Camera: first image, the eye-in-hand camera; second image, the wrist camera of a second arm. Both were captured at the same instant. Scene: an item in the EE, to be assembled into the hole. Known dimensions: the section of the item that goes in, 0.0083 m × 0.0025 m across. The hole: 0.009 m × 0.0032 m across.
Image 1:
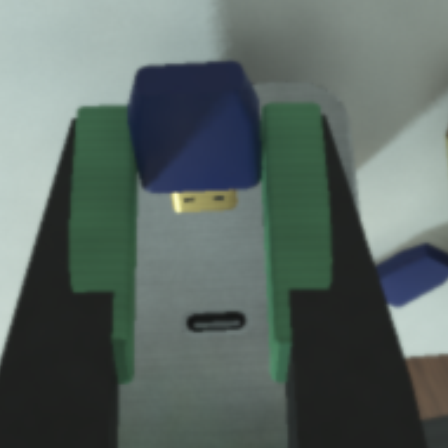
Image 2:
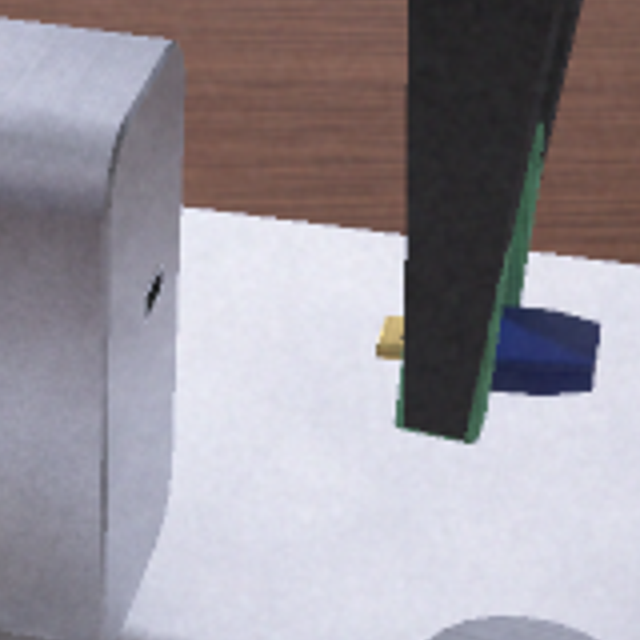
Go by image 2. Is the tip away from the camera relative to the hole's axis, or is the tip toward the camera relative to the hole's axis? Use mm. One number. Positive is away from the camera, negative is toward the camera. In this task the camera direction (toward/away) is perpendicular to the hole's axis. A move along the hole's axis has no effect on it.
0
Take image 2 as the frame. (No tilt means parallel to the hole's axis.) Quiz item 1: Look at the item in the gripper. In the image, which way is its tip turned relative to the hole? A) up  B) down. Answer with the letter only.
B
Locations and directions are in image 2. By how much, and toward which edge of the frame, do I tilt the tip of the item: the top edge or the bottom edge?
3° toward the top edge
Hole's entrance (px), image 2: x=153, y=293
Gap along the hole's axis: 30 mm
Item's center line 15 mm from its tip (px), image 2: x=500, y=347
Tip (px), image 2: x=381, y=336
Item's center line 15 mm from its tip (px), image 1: x=196, y=138
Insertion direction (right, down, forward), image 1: [0.11, 0.59, 0.80]
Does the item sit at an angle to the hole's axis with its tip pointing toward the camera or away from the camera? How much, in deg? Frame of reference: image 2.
Away, 3°
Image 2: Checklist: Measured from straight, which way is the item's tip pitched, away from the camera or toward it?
The tip is pitched 3° away from the camera.
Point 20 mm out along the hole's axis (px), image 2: x=306, y=316
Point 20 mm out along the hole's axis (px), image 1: x=205, y=250
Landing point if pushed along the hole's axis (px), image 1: x=222, y=317
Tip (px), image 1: x=205, y=203
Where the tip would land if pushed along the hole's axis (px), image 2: x=151, y=302
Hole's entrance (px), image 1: x=216, y=321
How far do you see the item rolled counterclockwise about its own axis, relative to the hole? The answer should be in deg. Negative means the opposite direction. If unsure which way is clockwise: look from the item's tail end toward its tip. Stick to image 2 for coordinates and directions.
0
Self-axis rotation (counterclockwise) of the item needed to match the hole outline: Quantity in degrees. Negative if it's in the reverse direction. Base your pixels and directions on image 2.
0
